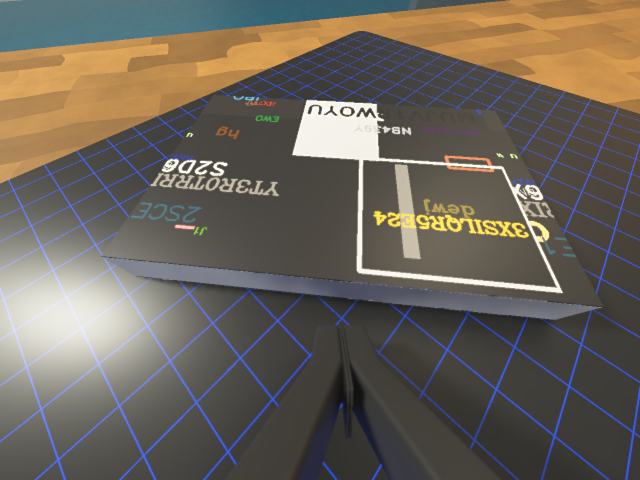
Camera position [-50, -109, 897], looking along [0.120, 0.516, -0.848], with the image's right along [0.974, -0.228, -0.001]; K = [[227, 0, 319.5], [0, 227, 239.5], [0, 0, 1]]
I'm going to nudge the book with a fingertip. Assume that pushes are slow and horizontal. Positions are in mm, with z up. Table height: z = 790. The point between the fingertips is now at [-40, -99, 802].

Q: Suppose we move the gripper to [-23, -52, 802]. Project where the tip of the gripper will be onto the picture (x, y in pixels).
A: [347, 236]

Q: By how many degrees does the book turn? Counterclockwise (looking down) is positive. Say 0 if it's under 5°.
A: 0

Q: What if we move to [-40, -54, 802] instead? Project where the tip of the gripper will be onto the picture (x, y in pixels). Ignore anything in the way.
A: [315, 246]

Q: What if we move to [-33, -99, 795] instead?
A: [355, 341]

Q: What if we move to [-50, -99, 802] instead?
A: [315, 350]
